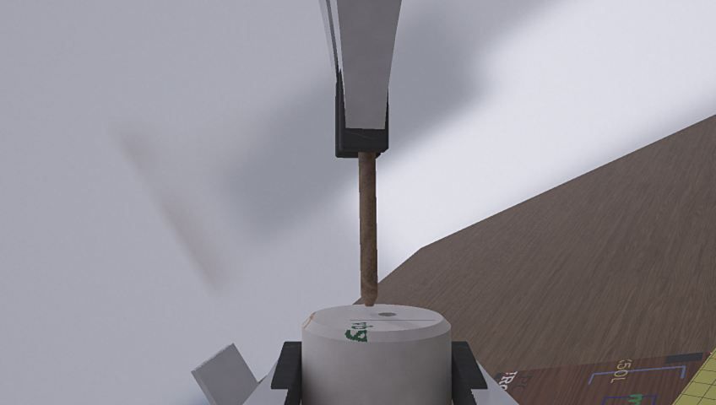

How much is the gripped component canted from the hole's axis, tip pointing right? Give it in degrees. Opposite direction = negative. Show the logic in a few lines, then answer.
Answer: Tip at (369, 305)
30 mm back along its center line: (367, 195)
If it were straight, that would be at (369, 195)
The difference has a component of 1.5 px left
At about 3.67 px/mm, that's 1.5 / 3.67 = 0.4 mm
Its back end leans asin(0.4 / 30) = 1° that way, so its tip points right
Answer: 1
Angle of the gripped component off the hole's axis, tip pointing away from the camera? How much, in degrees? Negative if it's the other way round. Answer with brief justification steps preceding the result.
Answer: If it were straight, the gripped component would be seen about 80° from end-on
It's seen about 77° from end-on
Its back end leans 80 - 77 = 3° toward the camera, so its tip points away from the camera
Answer: 3
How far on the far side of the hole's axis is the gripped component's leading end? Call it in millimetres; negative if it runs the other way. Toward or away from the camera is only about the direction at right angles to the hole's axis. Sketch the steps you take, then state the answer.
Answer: Tip at (369, 305), hole at (387, 314)
Gap along the axis ≈ 1.8 mm
Pushed straight in, it lands at (369, 312)
Its miss has a component of 1.6 px away from the camera
Scale that way ≈ 0.73 px/mm
Offset = 1.6 / 0.73 = 2.2 mm
Answer: 2.2
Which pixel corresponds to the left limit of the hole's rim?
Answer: (377, 314)
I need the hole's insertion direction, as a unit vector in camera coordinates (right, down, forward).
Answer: [0.00, 1.00, -0.06]
